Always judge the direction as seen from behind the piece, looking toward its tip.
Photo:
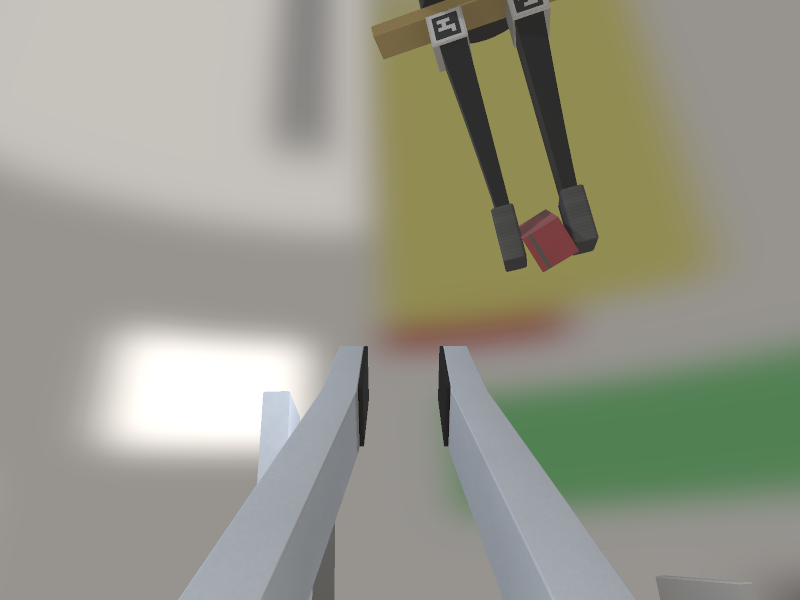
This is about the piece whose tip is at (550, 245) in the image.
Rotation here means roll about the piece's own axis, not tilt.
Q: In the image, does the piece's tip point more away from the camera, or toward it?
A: Toward
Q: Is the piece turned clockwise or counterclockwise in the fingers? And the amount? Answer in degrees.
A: Clockwise, 18 degrees
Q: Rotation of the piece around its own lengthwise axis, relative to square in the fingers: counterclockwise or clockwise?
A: Clockwise
